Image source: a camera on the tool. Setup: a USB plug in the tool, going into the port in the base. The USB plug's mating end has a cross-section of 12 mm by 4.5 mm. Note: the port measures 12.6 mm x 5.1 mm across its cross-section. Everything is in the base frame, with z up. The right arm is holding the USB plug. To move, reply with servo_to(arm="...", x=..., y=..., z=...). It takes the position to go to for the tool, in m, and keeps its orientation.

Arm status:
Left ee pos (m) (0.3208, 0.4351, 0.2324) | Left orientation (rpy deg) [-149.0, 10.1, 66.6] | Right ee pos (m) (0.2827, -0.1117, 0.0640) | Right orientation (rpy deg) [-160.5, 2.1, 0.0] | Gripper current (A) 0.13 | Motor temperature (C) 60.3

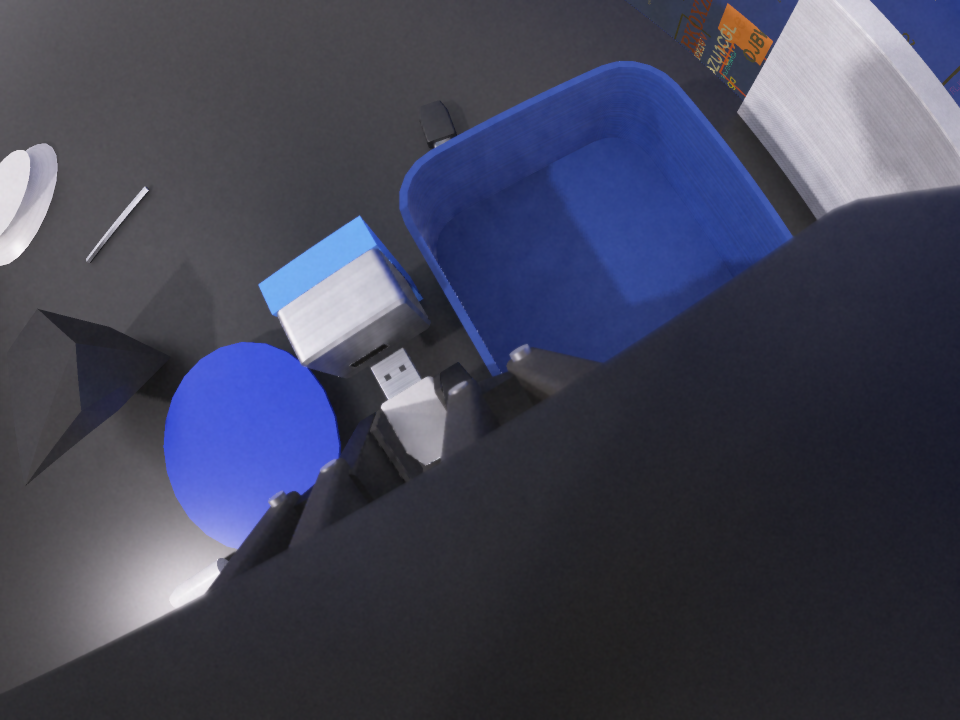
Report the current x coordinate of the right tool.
0.2827 m

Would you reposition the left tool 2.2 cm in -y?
servo_to(arm="left", x=0.3208, y=0.4131, z=0.2324)
